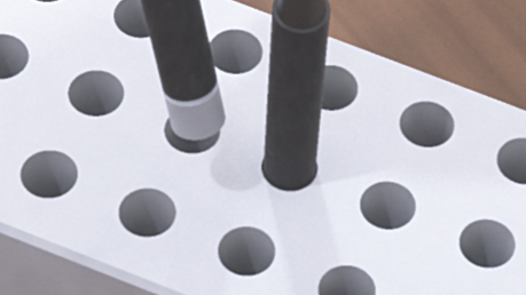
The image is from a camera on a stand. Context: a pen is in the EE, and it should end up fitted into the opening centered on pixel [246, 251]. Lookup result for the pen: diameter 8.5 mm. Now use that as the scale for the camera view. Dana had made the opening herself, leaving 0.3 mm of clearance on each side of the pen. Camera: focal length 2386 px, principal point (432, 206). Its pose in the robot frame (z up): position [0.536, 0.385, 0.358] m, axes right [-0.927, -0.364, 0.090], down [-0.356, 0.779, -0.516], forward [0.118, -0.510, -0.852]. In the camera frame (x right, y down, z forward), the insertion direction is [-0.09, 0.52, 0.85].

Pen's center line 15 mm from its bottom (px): (183, 53)
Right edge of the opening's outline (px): (275, 251)
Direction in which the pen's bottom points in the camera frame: [0.09, 0.68, 0.73]
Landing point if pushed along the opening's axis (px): (198, 179)
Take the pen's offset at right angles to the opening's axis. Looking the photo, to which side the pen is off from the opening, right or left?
Left
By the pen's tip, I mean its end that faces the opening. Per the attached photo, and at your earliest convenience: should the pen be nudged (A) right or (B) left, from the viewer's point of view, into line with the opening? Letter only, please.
A
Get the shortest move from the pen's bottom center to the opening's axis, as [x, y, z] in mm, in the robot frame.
[-12.3, 9.0, 0.0]
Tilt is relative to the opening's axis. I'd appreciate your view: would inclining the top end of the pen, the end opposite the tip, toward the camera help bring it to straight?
Yes
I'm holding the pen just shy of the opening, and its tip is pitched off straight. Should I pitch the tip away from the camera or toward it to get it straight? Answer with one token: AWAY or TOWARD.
AWAY
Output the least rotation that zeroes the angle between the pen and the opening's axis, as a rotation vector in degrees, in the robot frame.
[-7, -14, 0]
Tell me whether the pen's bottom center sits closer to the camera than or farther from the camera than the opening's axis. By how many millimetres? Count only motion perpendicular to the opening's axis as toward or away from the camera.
13 mm farther
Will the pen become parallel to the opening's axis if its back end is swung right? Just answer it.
Yes
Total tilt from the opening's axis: 16°
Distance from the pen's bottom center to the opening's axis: 15 mm
